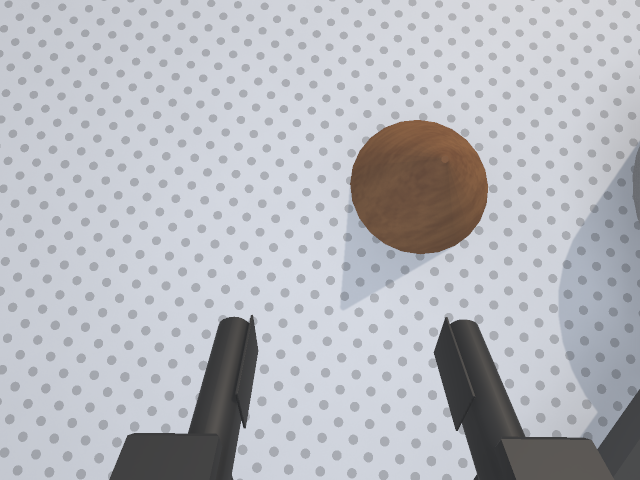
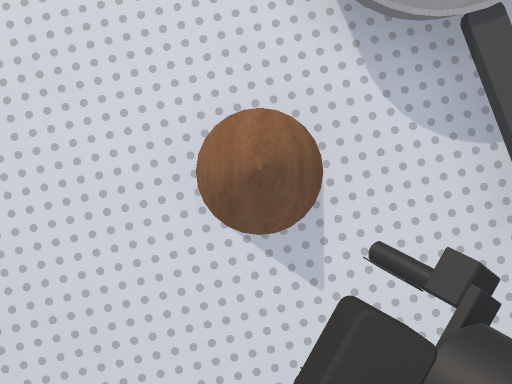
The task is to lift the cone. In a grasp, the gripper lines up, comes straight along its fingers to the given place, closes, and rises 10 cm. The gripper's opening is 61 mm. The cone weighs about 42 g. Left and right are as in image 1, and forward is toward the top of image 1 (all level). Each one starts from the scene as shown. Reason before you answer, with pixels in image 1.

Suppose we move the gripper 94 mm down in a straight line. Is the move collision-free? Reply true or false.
Path of the gripper's tip: (347, 334) to (334, 314)
Height above the table: 76 mm to -18 mm
After 70 mm, a finger hits the table at (393, 329).
Answer: false

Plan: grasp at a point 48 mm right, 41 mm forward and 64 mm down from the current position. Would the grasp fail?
Open fingertips: (370, 237) and (486, 239)
Their height above the table: 12 mm
Way in: clear.
Between the pads: nothing. They close 2 mm short of it.
Answer: Yes
